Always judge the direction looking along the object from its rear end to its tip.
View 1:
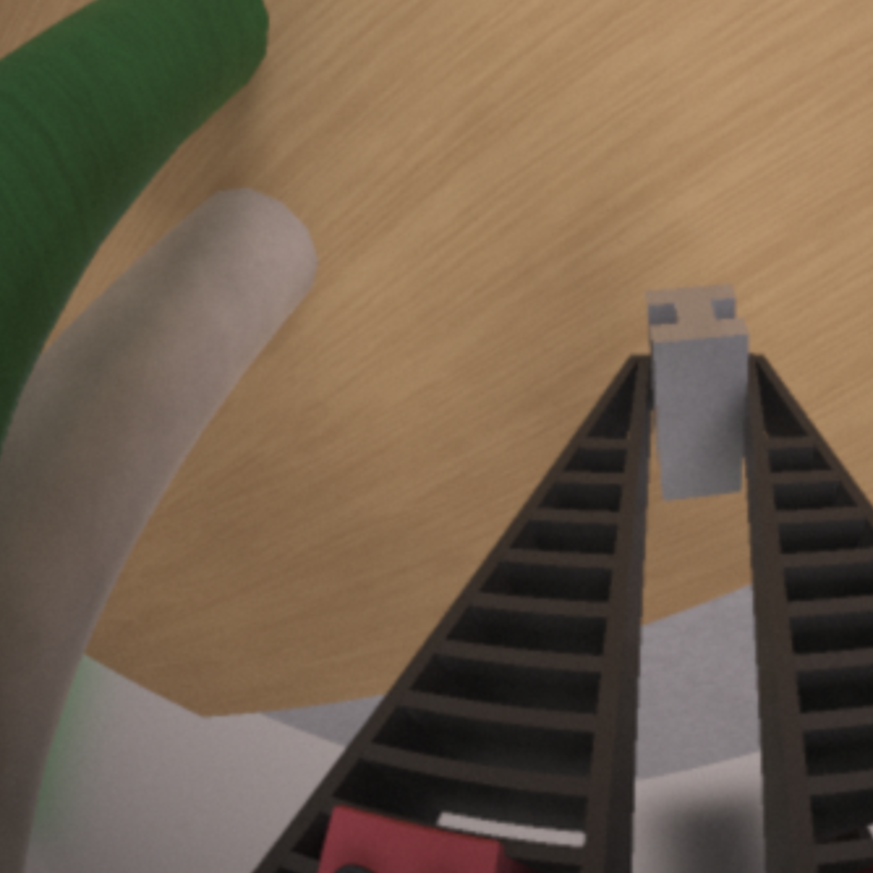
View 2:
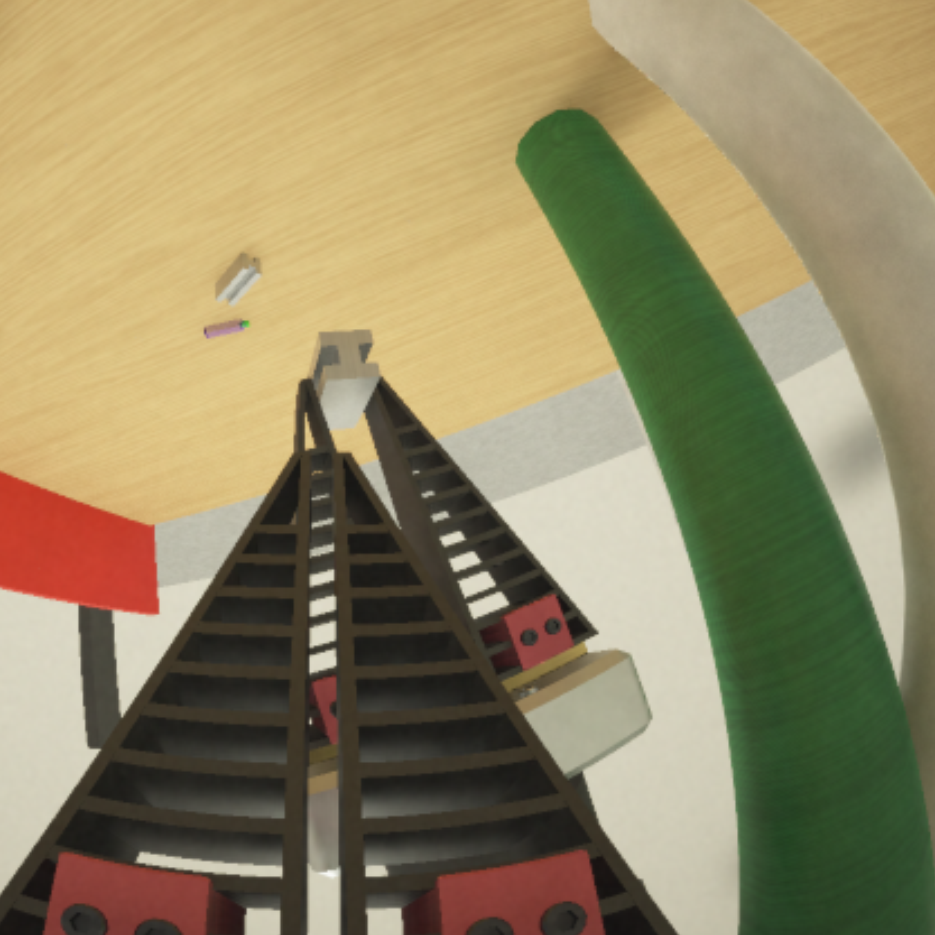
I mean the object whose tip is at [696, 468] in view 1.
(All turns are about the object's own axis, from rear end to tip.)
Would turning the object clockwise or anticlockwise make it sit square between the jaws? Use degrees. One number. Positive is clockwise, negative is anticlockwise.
8
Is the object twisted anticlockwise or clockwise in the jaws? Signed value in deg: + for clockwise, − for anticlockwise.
-8
